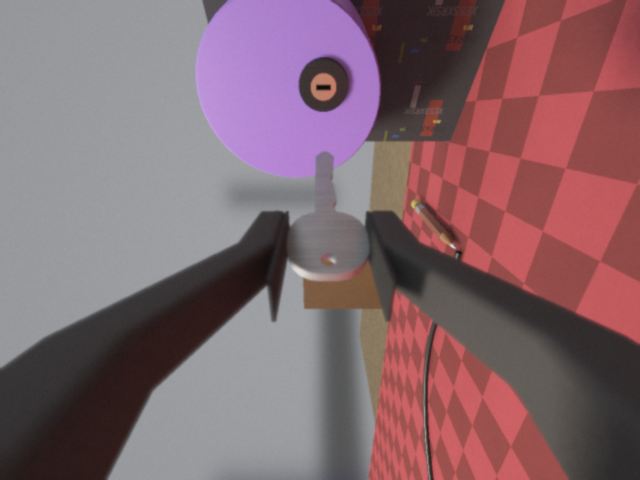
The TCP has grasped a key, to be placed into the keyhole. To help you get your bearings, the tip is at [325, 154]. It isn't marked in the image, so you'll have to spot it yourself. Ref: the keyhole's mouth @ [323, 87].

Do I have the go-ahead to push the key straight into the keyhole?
Yes. It's lined up and straight, so guide it straight in.

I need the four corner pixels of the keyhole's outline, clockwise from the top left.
[315, 84], [331, 84], [330, 90], [315, 90]

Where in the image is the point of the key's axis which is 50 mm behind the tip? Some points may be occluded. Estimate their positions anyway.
[328, 267]

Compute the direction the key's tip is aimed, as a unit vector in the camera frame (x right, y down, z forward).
[0.00, -0.76, 0.65]

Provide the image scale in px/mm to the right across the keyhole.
2.0

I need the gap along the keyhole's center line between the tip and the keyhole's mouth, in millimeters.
61.6 mm
